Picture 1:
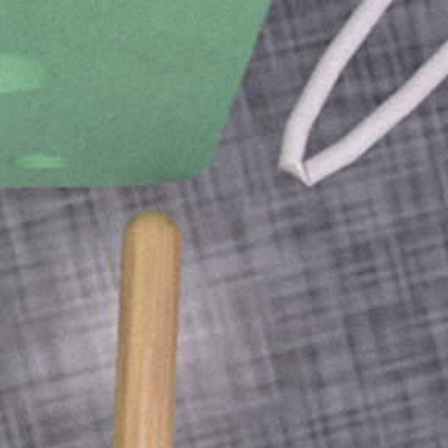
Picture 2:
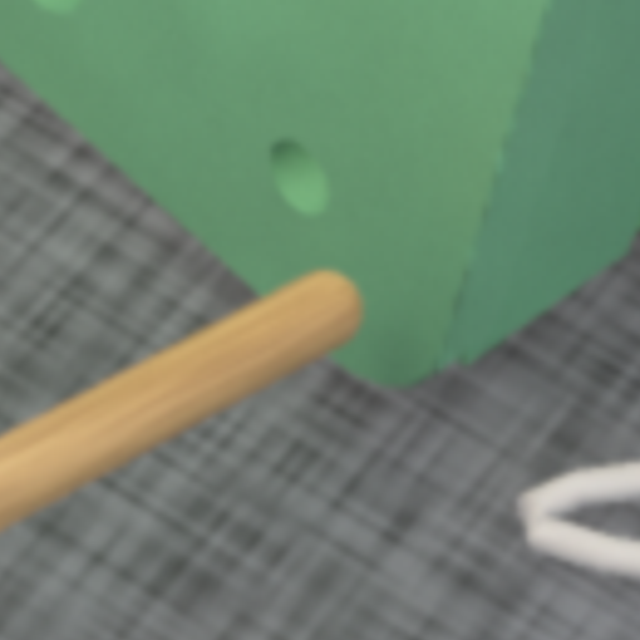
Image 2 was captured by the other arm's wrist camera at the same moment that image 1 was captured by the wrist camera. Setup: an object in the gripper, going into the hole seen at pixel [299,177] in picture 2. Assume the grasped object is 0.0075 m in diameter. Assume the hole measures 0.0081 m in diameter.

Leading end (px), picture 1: (153, 211)
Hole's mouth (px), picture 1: (40, 161)
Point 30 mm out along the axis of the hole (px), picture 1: (44, 403)
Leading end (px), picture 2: (351, 295)
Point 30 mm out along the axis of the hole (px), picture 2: (67, 329)
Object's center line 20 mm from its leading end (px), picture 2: (189, 382)
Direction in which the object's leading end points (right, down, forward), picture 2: [0.81, -0.46, 0.36]
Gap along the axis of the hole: 0.64 cm
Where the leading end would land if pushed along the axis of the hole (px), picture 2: (399, 263)
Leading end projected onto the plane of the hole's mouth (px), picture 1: (152, 160)
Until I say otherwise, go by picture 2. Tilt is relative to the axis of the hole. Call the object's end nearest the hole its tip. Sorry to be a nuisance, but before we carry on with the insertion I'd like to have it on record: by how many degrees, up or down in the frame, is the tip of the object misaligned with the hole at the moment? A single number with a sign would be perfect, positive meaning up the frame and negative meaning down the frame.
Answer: -5°
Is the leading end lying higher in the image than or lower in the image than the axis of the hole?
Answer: Lower
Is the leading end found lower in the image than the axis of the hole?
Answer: Yes
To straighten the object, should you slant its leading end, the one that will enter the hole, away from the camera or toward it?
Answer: toward
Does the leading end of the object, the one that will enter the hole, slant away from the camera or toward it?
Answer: away
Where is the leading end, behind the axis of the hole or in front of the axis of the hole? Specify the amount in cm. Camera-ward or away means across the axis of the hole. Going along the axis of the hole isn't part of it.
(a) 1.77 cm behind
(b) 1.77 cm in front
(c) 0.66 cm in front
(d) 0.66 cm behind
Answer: c
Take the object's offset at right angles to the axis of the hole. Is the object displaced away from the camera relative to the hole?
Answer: No
